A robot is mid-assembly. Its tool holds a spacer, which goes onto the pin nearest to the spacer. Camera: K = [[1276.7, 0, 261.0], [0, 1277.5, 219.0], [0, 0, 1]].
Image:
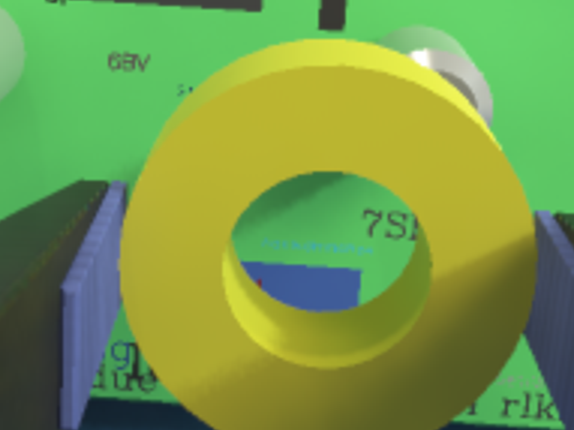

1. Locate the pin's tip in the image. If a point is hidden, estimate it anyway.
[431, 116]
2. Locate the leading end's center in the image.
[323, 224]
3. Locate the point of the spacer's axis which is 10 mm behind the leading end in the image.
[326, 257]
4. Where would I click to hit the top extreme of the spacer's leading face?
[326, 38]
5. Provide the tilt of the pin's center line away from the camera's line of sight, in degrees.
14.2 degrees
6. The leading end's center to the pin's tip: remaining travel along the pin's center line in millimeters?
Unclear from nearly end-on: about 10 to 25 mm. A look from the side would help.
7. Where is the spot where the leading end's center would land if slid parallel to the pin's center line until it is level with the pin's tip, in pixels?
[321, 186]
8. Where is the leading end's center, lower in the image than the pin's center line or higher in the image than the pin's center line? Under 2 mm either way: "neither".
lower
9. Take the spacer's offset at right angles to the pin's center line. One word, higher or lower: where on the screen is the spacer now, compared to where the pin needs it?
lower
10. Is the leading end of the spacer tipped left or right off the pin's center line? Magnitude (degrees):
right, 0.1 degrees
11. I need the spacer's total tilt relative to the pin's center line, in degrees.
0.1 degrees
